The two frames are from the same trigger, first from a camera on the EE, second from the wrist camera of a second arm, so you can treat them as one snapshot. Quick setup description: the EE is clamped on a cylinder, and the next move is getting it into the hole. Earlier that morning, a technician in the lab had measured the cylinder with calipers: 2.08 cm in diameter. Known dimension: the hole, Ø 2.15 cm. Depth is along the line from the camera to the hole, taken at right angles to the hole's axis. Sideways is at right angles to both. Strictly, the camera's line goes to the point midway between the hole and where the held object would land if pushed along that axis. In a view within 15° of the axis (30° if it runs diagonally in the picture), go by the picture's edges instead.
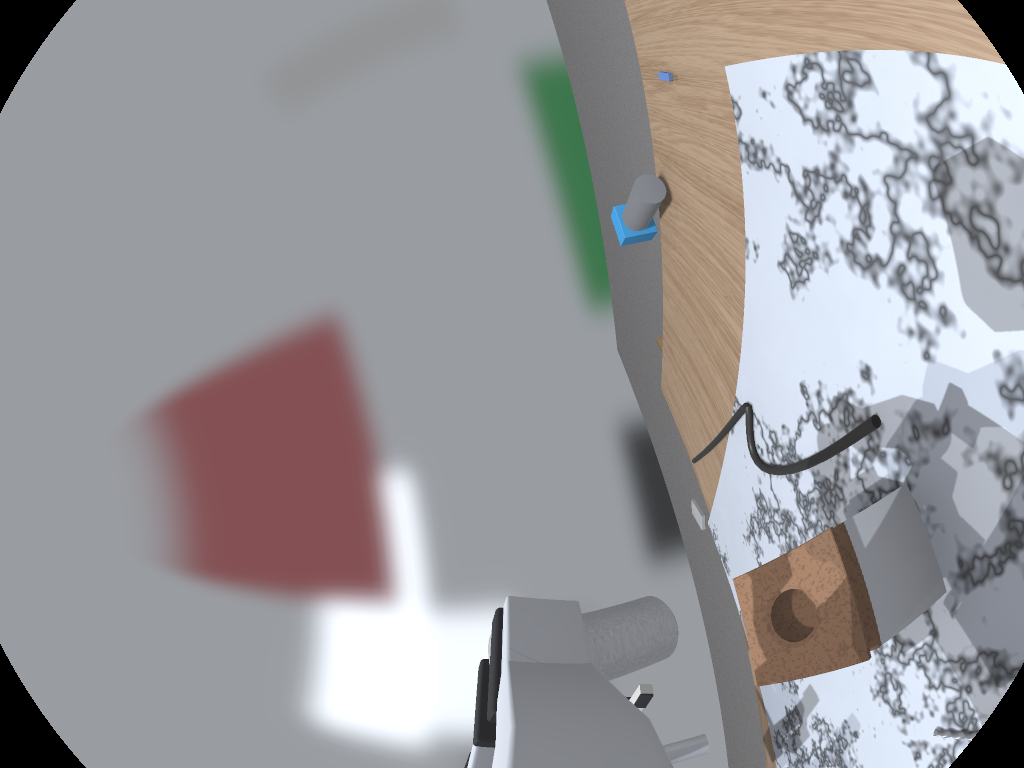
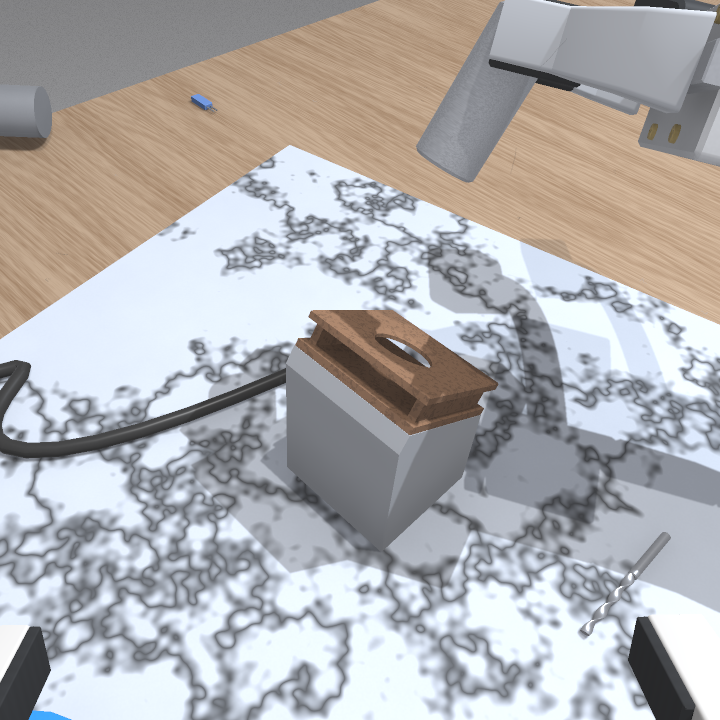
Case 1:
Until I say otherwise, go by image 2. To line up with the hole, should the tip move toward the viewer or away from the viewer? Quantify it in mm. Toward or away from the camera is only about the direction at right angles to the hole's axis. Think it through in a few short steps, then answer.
Image 2: tip at [443, 166], hole at [405, 346]
Image 1: tip at [656, 627], hole at [791, 616]
Let g be the gap along the axis, d the offset away from image 2's camera, and s the offset to the right in image 2
s ≈ -15.6 mm
In image 2 it looks 54.7 mm out along the axis: 0.95 g + 0.3 d + 0.01 s = 54.7
In image 1 it looks 35.9 mm out along the axis: 0.57 g - 0.78 d - 0.24 s = 35.9
Solving: g = 57.5 mm, d = 0.8 mm
Answer: Toward, 0.8 mm
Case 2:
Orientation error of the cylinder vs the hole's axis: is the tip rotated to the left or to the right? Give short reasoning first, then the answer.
Tip at [443, 166]
30 mm back along its center line: [497, 75]
If it were straight, that would be at [490, 71]
The difference has a component of 8.9 px to the right
At about 3.4 px/mm, that's 8.9 / 3.4 = 2.6 mm
Its rear end leans asin(2.6 / 30) = 5° that way, so its tip points to the left
Answer: Left
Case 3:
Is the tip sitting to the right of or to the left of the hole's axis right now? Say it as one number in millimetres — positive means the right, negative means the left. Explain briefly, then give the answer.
Tip at [443, 166], hole at [405, 346]
Gap along the axis ≈ 57.2 mm
Pushed straight in, it lands at [364, 325]
Its miss has a component of 46.5 px to the left
Scale that way ≈ 2.98 px/mm
Offset = 46.5 / 2.98 = 15.6 mm
Answer: -15.6
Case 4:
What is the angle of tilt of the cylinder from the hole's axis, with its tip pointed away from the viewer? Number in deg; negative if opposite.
2
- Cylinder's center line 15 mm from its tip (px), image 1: [614, 641]
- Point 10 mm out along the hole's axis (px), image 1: [777, 625]
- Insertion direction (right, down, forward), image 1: [0.96, 0.13, 0.26]
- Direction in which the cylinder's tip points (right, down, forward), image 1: [0.94, 0.07, 0.33]
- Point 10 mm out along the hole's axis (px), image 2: [418, 321]
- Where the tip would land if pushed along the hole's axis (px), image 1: [769, 588]
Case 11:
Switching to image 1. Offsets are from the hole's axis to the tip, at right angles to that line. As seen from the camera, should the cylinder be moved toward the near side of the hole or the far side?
near
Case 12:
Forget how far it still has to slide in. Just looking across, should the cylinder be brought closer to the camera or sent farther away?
closer
